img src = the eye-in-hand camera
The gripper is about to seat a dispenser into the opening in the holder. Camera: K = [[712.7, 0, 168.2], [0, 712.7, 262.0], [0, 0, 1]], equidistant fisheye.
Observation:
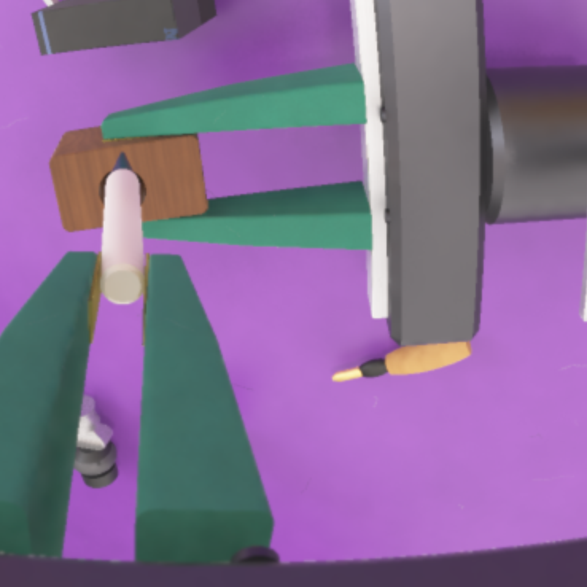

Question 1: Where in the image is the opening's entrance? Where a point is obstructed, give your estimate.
(122,191)

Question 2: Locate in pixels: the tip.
(122,154)

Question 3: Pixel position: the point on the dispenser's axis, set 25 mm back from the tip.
(122,178)

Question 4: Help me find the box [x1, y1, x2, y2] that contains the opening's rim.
[98, 168, 146, 213]

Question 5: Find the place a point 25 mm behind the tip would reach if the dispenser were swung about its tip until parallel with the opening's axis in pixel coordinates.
(117,178)

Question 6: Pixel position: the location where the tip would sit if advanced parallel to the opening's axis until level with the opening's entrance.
(123,151)

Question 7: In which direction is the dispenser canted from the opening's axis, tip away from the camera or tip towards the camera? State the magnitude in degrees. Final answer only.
1° away

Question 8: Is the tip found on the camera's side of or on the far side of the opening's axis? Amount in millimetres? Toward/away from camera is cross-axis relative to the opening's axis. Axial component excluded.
13.7 mm to the camera's side

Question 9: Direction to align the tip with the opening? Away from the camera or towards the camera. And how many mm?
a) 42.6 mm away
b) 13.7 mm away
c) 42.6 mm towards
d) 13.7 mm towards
b

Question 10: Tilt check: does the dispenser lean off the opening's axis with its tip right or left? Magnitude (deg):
3° left

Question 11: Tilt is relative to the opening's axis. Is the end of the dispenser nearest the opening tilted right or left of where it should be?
left

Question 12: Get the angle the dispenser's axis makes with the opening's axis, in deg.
3
